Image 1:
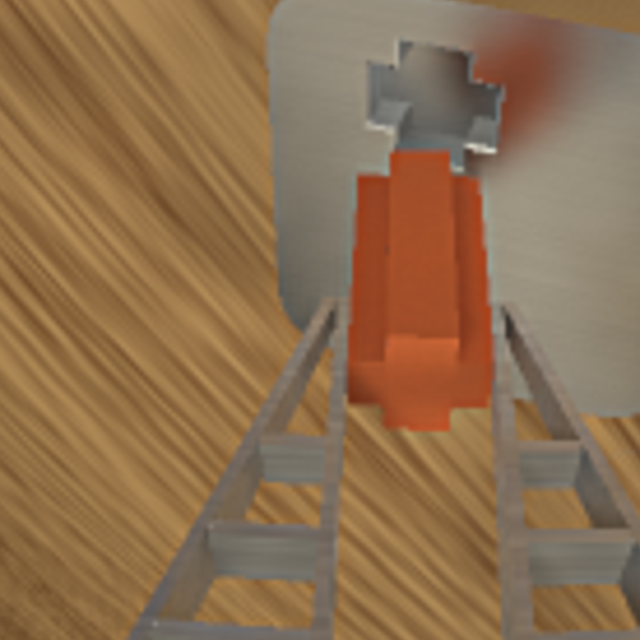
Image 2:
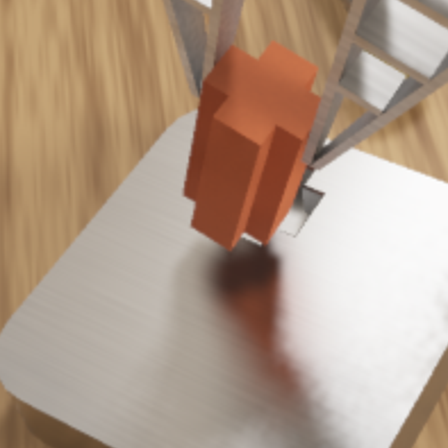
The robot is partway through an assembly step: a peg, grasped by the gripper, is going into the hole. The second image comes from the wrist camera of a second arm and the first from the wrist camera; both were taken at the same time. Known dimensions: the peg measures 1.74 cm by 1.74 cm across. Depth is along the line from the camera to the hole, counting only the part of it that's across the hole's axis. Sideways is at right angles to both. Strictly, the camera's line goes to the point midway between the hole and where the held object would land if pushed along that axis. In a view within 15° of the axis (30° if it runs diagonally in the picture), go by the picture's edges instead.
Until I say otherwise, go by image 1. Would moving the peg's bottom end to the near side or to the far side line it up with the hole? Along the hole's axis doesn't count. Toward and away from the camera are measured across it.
Near side
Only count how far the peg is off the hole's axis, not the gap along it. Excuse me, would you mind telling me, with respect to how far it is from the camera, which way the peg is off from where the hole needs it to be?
Too far from the camera
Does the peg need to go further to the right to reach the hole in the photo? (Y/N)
N
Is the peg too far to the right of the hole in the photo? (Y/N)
Y
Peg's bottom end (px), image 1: (417, 198)
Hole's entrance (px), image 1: (430, 107)
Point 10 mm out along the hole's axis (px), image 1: (411, 143)
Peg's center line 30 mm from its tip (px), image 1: (419, 352)
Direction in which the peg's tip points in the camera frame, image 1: [0.03, -0.60, 0.80]
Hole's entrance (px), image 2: (263, 195)
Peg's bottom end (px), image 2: (236, 203)
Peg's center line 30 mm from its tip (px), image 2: (261, 111)
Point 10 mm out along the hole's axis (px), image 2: (258, 160)
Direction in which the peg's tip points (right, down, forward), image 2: [-0.19, 0.41, 0.89]
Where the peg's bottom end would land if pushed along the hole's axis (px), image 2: (241, 234)
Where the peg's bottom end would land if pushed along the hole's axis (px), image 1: (435, 163)
